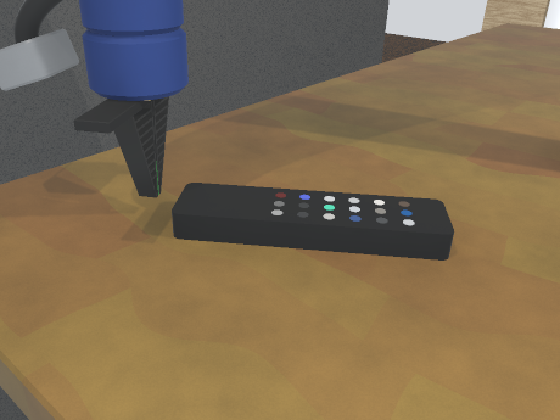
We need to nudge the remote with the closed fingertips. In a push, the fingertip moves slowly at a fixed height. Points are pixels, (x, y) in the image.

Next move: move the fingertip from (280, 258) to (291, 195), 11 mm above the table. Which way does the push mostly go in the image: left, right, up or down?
up

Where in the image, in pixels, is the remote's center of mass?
(309, 218)

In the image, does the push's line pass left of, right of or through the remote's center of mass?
Left of it

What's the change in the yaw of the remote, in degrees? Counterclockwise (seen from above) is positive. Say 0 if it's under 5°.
-34
